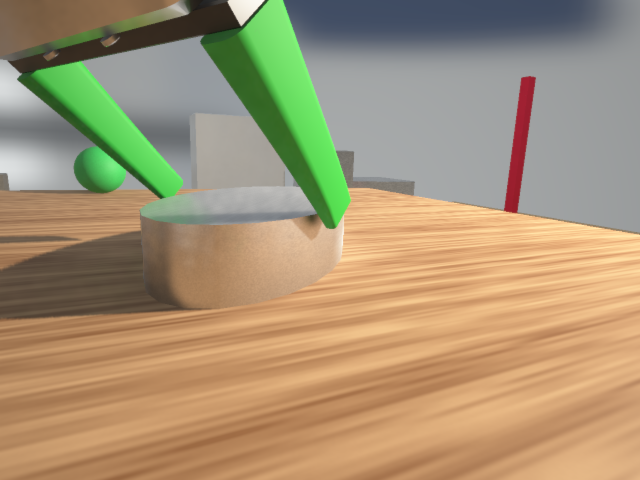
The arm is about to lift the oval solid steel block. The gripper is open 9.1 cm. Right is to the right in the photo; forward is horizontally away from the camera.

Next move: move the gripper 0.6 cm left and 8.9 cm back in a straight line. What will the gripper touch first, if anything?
Nothing
